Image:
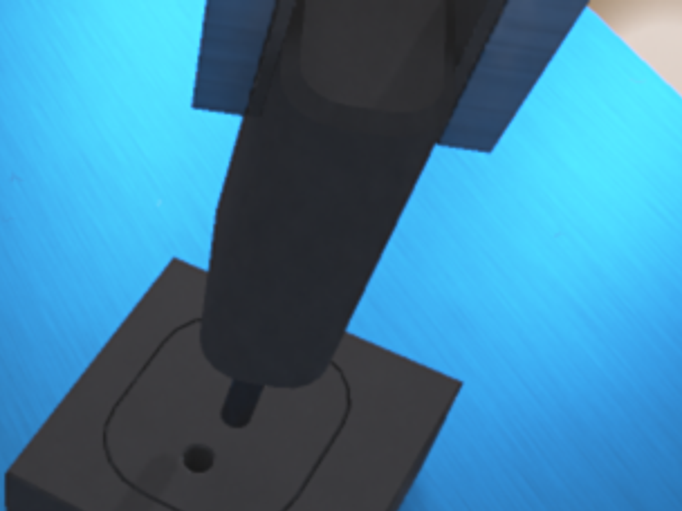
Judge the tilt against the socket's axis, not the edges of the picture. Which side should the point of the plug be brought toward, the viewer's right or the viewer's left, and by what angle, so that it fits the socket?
The viewer's right, 4°

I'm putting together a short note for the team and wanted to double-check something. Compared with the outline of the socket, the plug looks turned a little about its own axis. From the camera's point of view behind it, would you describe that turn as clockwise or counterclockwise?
Counterclockwise

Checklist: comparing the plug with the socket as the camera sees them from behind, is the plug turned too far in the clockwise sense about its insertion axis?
No

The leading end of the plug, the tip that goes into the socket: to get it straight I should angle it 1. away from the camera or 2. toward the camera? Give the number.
2

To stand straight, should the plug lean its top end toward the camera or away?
away

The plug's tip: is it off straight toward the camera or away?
Away, by 3°.
